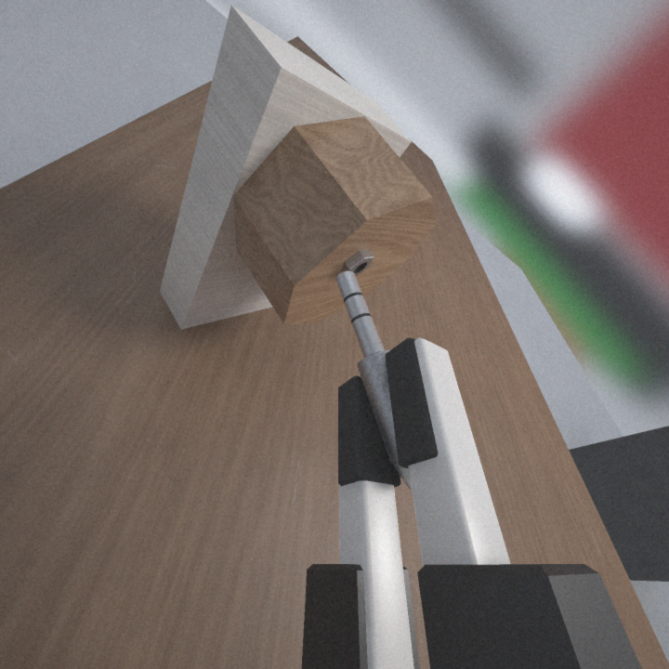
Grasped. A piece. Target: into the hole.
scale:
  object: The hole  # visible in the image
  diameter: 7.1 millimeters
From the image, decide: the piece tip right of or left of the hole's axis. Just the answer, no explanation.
Left
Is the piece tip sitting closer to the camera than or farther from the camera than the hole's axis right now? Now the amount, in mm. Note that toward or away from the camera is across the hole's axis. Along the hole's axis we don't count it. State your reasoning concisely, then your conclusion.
Tip at (344, 275), hole at (360, 268)
Gap along the axis ≈ 7.0 mm
Pushed straight in, it lands at (332, 258)
Its miss has a component of 24.2 px closer to the camera
Scale that way ≈ 0.93 px/mm
Offset = 24.2 / 0.93 = 26.0 mm
=> Closer, 26.0 mm
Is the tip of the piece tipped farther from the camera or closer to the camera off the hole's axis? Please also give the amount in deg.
Farther, 15 degrees
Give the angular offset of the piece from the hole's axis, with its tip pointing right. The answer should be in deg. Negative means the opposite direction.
12
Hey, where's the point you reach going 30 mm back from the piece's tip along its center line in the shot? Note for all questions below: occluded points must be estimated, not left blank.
(376, 358)
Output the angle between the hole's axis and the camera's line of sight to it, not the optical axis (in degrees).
72 degrees
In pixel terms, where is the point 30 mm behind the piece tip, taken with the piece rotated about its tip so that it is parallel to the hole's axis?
(398, 350)
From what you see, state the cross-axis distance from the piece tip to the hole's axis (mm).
26.7 mm
